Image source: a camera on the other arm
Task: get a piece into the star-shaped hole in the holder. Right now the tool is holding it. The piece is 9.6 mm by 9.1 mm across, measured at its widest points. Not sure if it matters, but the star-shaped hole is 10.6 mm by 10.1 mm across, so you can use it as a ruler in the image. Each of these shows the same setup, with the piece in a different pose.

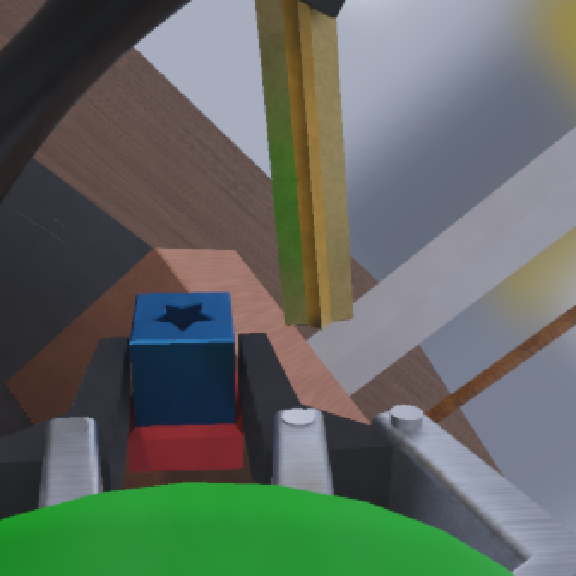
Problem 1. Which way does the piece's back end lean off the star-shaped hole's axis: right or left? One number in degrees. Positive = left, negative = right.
6
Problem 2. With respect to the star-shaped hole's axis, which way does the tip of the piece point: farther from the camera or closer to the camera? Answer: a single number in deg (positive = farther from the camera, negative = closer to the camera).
-8
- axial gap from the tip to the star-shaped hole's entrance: 12.3 mm

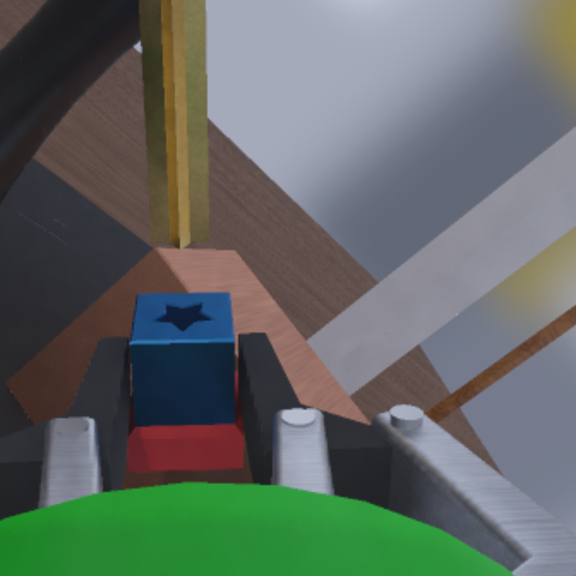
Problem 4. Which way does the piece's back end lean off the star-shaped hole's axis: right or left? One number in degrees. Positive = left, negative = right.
0
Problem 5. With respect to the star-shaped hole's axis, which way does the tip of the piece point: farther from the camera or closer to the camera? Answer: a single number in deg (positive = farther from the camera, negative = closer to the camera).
0
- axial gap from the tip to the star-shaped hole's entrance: 14.4 mm

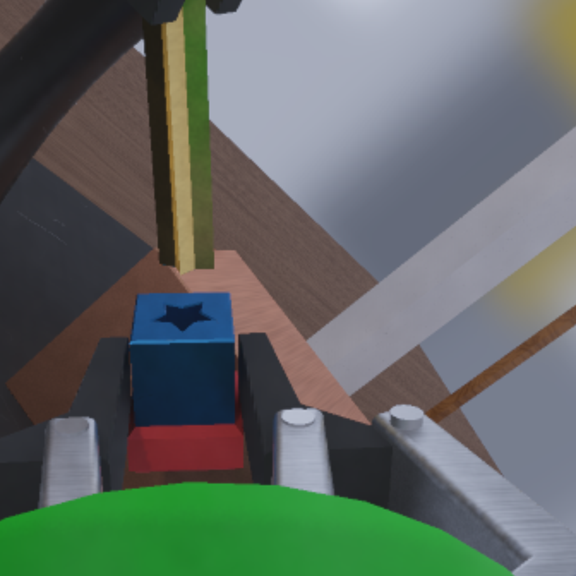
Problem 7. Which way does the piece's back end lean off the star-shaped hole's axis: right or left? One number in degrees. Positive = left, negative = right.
1
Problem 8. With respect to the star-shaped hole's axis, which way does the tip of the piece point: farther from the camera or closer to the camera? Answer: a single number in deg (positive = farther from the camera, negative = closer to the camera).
0
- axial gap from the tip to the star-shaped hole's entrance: 10.4 mm

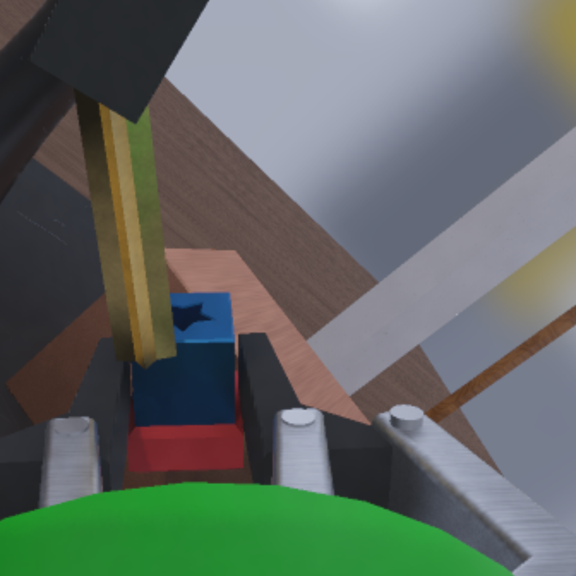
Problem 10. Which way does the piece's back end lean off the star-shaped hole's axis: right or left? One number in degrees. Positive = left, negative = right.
4
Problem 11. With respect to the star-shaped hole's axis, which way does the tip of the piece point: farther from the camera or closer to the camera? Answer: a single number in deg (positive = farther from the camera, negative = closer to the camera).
-1
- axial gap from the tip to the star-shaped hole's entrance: 0.4 mm

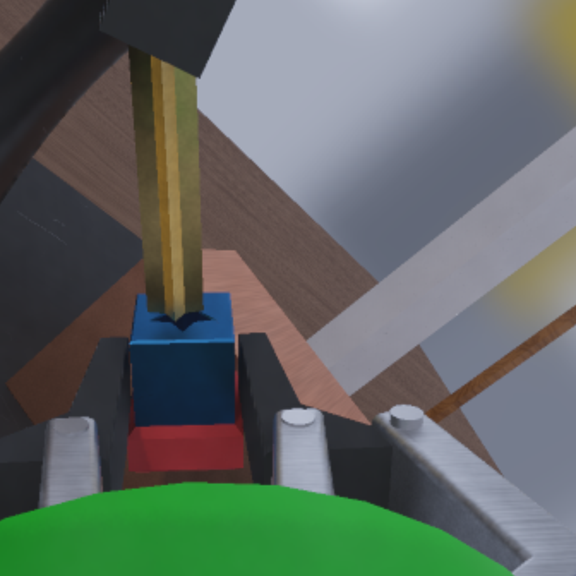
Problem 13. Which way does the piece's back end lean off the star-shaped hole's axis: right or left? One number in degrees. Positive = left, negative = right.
1
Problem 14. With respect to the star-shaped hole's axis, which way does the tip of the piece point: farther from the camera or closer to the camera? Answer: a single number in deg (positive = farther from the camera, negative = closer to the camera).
1
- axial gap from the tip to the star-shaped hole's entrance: 2.6 mm

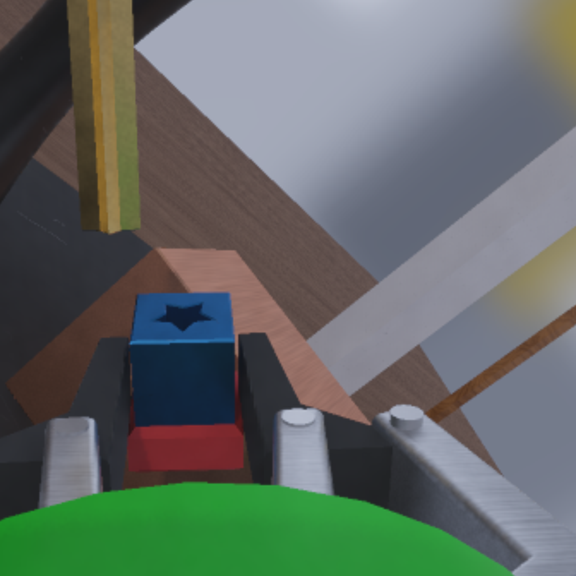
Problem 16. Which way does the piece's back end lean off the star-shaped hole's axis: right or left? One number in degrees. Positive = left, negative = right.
-1
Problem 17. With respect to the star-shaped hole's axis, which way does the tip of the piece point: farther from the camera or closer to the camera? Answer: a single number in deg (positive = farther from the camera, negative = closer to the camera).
-10
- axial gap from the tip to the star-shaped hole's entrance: 16.7 mm

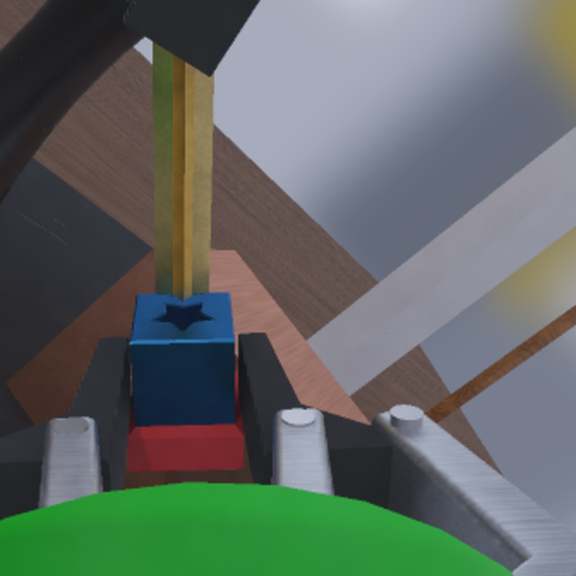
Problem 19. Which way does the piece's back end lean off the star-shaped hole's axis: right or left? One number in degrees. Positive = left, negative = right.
-2
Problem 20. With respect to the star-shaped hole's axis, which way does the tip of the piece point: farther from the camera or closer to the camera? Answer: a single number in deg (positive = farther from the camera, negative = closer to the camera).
-1
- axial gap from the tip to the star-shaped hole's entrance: 2.8 mm

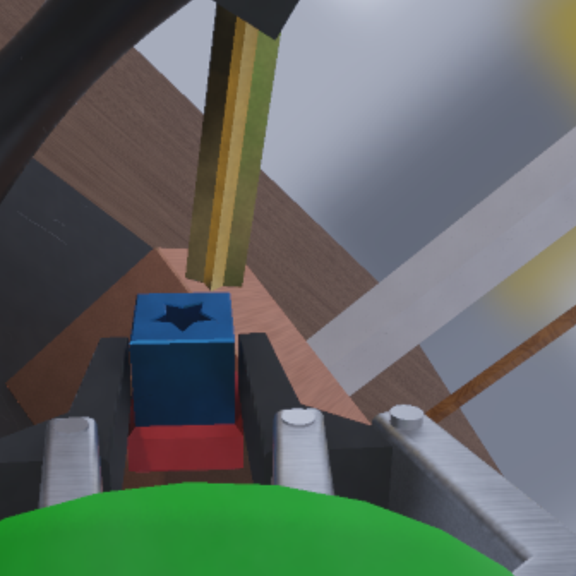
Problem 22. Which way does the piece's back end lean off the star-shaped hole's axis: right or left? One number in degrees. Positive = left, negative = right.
-7
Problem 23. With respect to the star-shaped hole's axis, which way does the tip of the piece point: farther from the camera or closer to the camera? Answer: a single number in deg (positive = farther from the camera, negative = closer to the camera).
0
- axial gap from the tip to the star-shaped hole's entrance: 8.6 mm
